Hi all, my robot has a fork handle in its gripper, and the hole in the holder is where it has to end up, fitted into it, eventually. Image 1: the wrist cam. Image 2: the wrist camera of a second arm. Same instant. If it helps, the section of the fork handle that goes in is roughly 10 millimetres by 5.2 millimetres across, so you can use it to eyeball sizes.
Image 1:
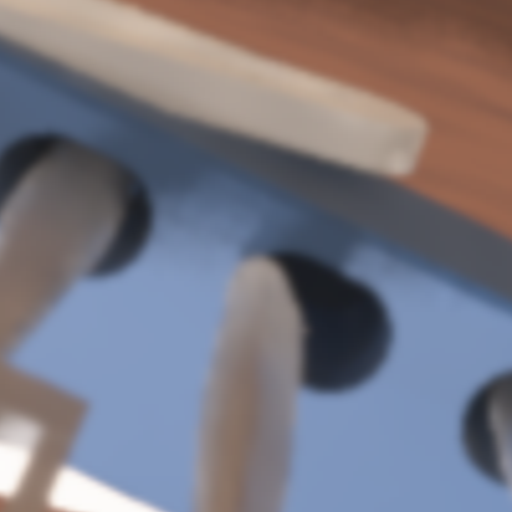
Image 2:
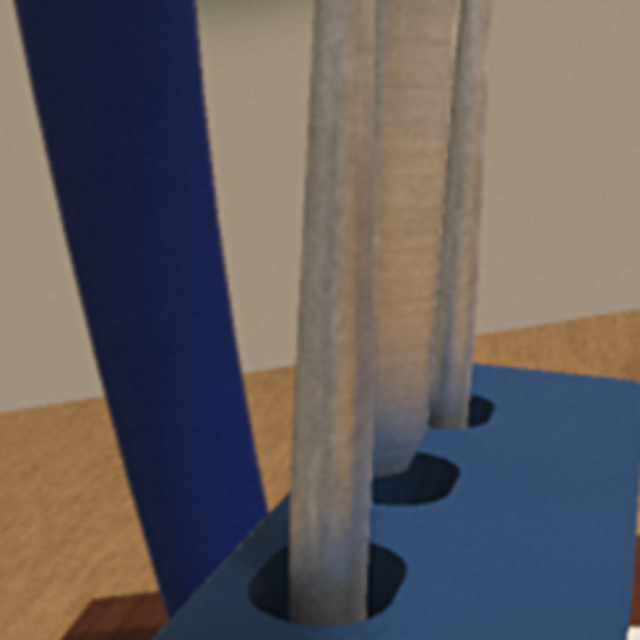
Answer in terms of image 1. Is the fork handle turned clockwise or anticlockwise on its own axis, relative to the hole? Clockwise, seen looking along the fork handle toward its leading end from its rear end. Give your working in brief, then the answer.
Across its leading end, its midline runs from (253, 304) to (283, 292)
Matched to the hole, that would run from (260, 312) to (275, 284)
So it's rolled about 41° clockwise
Answer: clockwise
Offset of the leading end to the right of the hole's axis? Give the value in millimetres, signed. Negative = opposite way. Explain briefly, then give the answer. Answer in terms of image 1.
Leading end at (268, 298), hole at (308, 323)
Gap along the axis ≈ 2.2 mm
Pushed straight in, it lands at (268, 293)
Its miss has a component of 40.8 px to the left
Scale that way ≈ 10.26 px/mm
Offset = 40.8 / 10.26 = 4.0 mm
Answer: -4.0
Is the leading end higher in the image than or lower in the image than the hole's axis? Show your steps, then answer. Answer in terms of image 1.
Leading end at (268, 298), hole at (308, 323)
Gap along the axis ≈ 2.2 mm
Pushed straight in, it lands at (268, 293)
Its miss has a component of 28.9 px toward the top of the picture
Scale that way ≈ 10.04 px/mm
Offset = 28.9 / 10.04 = 2.9 mm
Answer: higher
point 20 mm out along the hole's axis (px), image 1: (304, 378)
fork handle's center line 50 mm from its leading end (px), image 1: (243, 457)
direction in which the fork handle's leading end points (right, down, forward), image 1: [0.13, -0.38, 0.92]
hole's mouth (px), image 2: (399, 476)
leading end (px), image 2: (380, 470)
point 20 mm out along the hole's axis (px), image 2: (410, 283)
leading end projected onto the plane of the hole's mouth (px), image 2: (379, 490)
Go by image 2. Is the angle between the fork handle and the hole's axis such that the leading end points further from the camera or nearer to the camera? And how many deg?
0°
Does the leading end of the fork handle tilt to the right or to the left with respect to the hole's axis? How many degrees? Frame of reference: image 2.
0°
